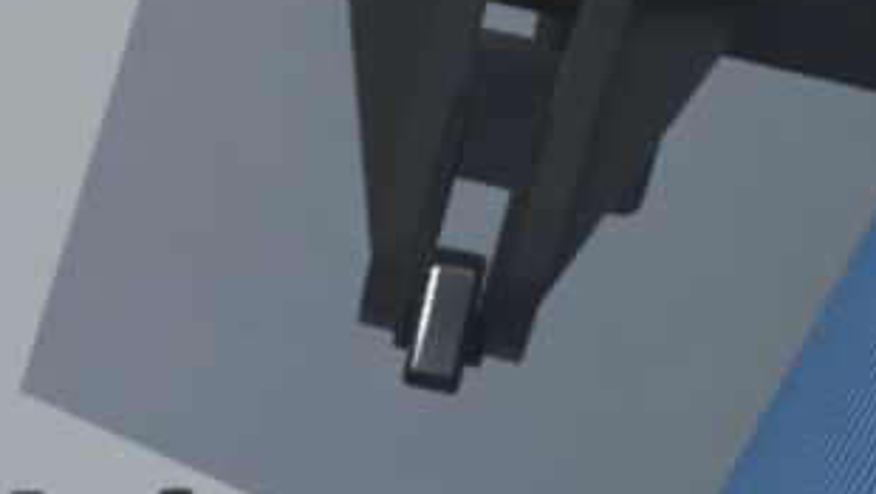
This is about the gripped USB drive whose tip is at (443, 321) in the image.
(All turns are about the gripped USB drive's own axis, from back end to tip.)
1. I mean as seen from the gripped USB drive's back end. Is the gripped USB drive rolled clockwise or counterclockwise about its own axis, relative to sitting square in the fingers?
clockwise
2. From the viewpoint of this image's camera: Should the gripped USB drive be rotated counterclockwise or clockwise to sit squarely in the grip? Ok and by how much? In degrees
3 deg clockwise
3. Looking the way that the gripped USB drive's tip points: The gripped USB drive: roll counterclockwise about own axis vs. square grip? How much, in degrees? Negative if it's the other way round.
-3
